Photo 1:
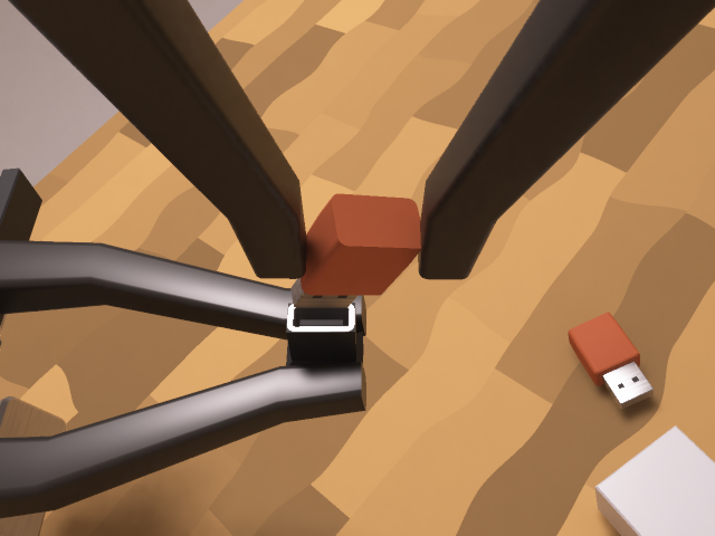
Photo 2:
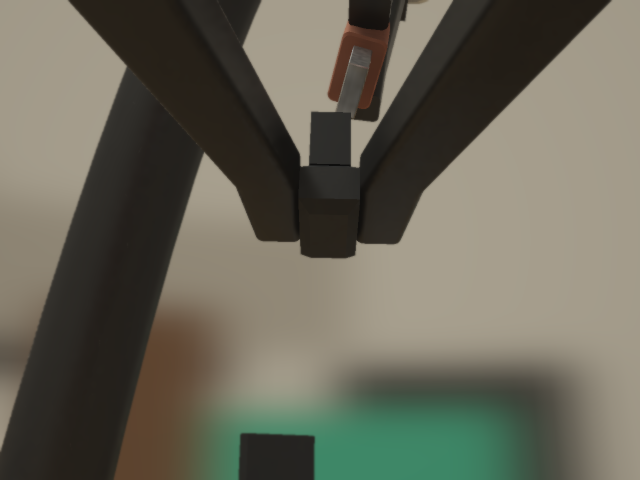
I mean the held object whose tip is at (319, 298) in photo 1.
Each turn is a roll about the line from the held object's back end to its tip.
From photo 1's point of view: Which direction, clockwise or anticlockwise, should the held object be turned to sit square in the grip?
Clockwise
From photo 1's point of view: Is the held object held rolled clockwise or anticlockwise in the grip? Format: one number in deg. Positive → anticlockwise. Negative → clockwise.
+10
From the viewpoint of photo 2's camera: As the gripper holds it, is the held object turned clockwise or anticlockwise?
Clockwise
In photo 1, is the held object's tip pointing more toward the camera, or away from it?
Away
